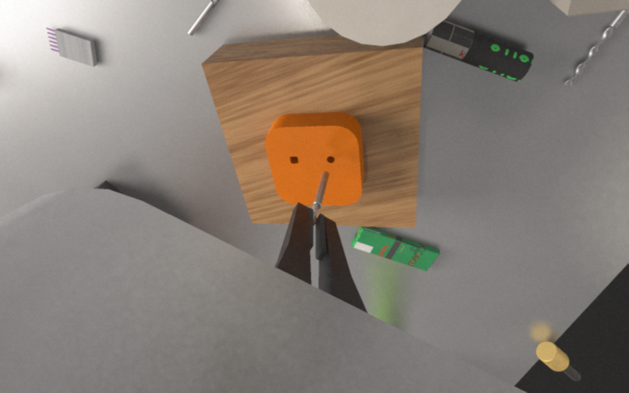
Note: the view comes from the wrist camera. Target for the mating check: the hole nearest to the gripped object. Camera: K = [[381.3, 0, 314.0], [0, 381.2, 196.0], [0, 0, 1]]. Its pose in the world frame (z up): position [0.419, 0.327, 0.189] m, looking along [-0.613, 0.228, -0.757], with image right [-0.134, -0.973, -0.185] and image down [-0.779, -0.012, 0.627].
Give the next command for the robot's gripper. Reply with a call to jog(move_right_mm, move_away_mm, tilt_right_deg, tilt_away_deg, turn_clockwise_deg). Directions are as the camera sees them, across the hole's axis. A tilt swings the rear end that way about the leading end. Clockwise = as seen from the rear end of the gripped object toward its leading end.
jog(0.5, 0.5, 0, 1, 0)
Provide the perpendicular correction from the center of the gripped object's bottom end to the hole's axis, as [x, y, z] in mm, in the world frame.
[-0.6, -0.3, 0.0]
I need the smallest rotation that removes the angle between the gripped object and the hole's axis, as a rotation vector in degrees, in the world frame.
[0, -1, 0]
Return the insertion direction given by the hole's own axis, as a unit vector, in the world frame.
[0.00, 0.00, -1.00]
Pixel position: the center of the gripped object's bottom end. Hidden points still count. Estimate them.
(325, 173)
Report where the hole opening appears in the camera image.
(330, 159)
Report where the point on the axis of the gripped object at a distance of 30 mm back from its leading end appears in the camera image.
(314, 213)
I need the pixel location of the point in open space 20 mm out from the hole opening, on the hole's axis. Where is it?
(324, 182)
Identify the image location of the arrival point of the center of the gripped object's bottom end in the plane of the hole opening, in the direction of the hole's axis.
(330, 158)
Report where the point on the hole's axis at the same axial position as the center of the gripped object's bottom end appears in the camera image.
(326, 174)
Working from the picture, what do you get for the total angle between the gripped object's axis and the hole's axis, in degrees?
1 degree
